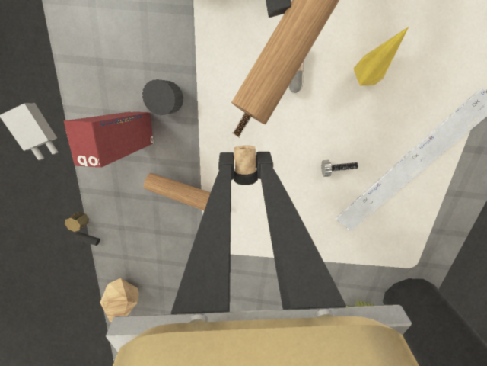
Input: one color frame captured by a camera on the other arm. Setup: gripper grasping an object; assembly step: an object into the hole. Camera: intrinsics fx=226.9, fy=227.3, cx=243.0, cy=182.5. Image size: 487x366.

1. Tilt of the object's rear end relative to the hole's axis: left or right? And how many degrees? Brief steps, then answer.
Tip at (235, 135)
50 mm back along its center line: (280, 59)
If it were straight, that would be at (231, 41)
The difference has a component of 50.2 px right
At about 1.8 px/mm, that's 50.2 / 1.8 = 27.9 mm
Its rear end leans asin(27.9 / 50) = 34° that way, so its tip points left
Answer: right, 34°
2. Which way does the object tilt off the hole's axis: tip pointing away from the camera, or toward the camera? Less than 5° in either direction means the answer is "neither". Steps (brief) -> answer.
If it were straight, the object would be seen about 80° from end-on
It's seen about 88° from end-on
Its rear end leans 88 - 80 = 8° away from the camera, so its tip points toward the camera
Answer: toward
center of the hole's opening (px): (244, 147)
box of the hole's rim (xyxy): [239, 146, 249, 148]
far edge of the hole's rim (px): (244, 146)
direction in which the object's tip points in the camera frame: [-0.53, 0.83, 0.19]
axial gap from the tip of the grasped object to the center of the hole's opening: 9.3 mm
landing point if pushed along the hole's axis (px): (236, 150)
